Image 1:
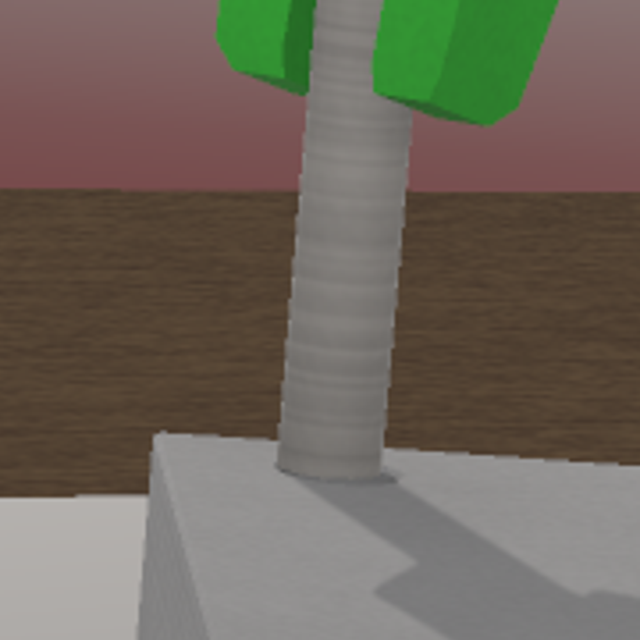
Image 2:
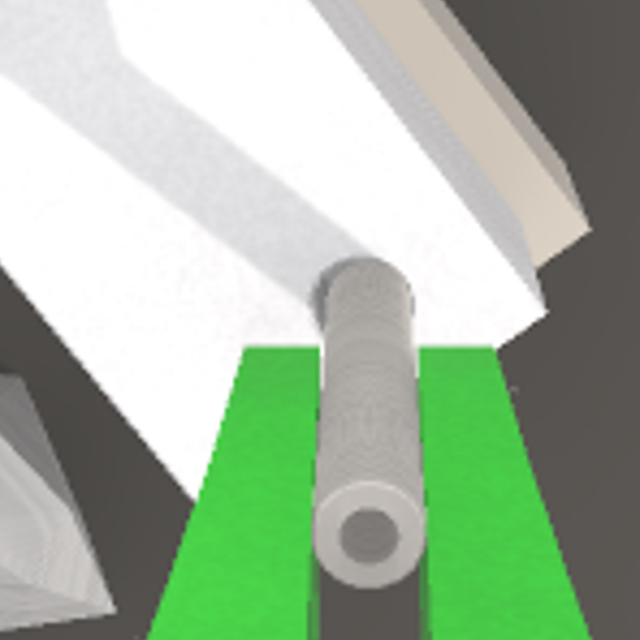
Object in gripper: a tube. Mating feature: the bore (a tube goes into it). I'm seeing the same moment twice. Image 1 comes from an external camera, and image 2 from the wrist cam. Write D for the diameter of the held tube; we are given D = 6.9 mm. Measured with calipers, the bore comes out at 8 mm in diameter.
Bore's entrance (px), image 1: (339, 471)
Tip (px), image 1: (328, 468)
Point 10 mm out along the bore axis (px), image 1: (352, 323)
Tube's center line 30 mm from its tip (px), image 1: (367, 23)
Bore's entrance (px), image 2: (361, 307)
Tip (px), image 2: (369, 302)
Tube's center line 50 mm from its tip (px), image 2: (369, 519)
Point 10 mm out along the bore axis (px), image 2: (361, 341)
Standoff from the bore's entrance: 0.1 mm
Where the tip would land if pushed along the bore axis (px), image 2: (369, 302)
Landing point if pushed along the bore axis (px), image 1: (328, 470)
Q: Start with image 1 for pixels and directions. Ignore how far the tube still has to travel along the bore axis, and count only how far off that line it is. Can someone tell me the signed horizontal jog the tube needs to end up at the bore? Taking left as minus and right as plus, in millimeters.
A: +0.7 mm
